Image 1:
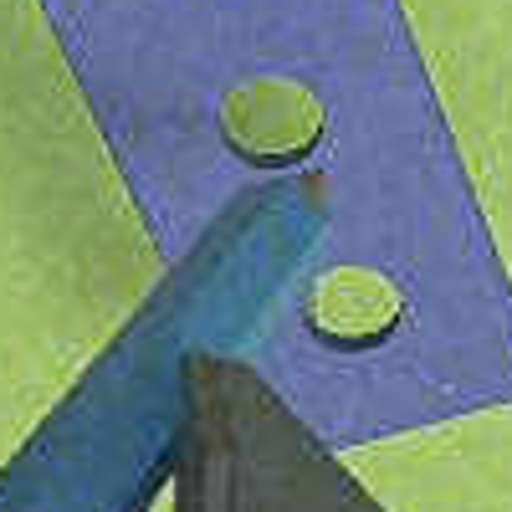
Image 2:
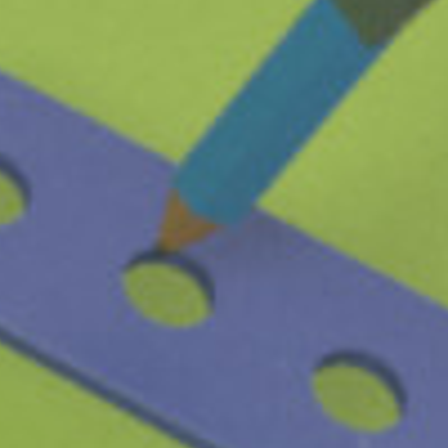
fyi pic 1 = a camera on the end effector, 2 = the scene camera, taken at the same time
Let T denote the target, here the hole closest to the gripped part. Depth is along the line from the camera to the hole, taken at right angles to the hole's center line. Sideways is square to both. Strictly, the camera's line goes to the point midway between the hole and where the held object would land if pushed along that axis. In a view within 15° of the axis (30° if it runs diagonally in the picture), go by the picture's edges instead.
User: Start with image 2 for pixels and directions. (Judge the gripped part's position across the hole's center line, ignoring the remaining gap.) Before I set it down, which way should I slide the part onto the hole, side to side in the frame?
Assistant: Right
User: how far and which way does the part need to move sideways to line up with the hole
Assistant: 3 mm right
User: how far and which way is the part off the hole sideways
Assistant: 3 mm left
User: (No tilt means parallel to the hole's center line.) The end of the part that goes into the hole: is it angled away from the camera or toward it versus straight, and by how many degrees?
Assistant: Toward the camera, 11.1°
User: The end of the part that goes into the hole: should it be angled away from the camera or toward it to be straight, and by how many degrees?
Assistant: Away from the camera, 11.1°
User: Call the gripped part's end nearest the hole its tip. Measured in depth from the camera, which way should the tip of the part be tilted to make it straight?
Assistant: Away from the camera
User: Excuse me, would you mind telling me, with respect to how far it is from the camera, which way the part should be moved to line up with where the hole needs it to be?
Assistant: Farther from the camera
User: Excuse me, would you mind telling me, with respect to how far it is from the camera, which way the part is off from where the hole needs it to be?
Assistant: Too near the camera
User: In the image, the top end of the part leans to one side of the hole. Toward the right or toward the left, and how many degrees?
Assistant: Toward the right, 10.8°
